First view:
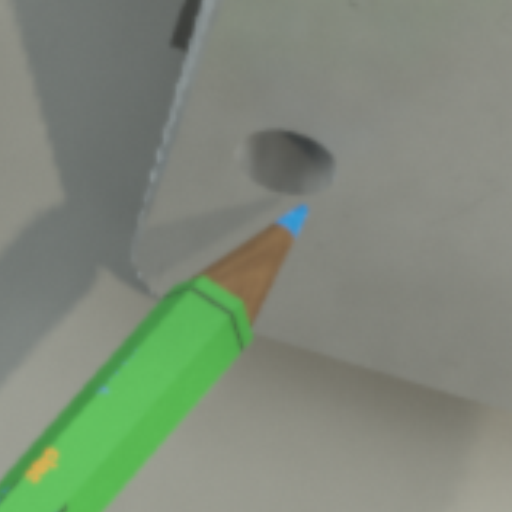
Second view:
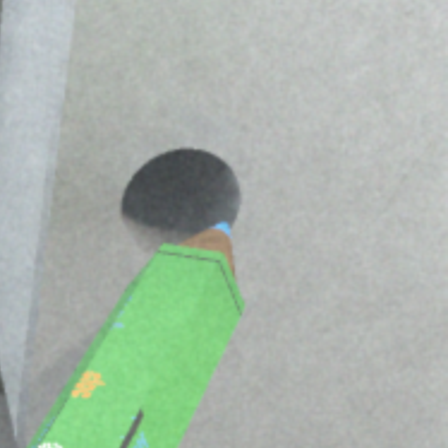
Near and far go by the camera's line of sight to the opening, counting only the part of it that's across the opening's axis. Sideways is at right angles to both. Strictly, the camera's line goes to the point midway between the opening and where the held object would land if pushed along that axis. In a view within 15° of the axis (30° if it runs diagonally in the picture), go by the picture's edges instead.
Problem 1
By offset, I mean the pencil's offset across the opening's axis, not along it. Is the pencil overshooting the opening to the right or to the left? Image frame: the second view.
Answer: right

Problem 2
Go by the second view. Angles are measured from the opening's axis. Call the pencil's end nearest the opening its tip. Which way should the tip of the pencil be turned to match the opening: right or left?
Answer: Left

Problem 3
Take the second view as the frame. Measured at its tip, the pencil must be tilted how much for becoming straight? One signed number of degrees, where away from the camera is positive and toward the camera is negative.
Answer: -12°

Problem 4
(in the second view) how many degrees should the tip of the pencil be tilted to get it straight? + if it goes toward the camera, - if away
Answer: +12°

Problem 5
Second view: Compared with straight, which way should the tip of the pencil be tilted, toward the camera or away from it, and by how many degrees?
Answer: Toward the camera, 12°

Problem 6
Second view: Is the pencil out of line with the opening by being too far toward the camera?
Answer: No

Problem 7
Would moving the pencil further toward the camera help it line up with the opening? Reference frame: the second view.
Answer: Yes

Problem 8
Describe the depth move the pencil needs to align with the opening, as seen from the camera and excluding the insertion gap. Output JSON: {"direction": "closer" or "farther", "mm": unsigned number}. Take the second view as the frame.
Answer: {"direction": "closer", "mm": 1.6}
